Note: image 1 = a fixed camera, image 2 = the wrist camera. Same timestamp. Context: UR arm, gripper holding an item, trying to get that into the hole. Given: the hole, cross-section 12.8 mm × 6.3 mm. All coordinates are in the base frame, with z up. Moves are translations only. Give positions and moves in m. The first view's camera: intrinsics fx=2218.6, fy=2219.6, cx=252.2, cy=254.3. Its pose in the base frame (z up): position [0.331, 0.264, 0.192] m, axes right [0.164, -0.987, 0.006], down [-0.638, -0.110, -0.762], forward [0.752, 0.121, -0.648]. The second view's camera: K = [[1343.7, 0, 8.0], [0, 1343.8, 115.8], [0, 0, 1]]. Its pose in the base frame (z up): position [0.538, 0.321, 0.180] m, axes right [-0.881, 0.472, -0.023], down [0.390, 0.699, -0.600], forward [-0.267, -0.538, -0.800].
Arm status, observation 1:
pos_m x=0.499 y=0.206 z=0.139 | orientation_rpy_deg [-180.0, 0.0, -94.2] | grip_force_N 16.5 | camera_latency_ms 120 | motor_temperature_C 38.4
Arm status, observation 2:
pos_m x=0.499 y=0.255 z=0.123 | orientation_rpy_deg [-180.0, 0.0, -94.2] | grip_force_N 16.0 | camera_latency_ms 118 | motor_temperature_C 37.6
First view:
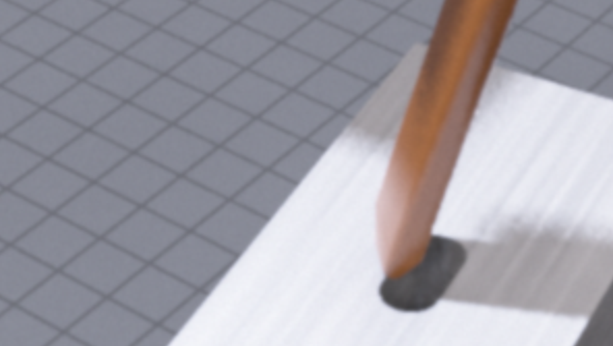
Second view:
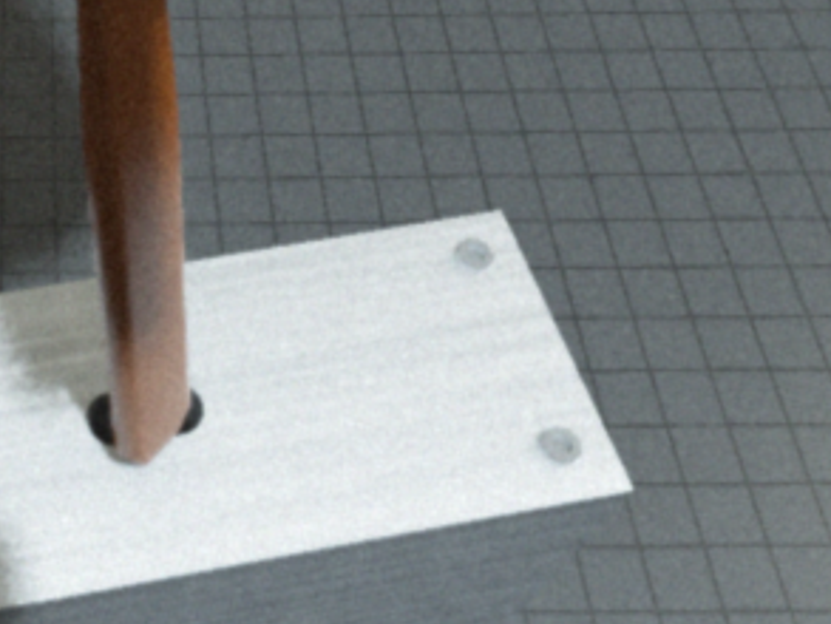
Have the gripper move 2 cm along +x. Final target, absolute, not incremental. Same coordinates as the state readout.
x=0.519 y=0.255 z=0.123

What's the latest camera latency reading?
118 ms

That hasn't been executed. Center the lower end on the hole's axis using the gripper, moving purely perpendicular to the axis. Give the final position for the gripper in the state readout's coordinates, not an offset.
x=0.498 y=0.251 z=0.123
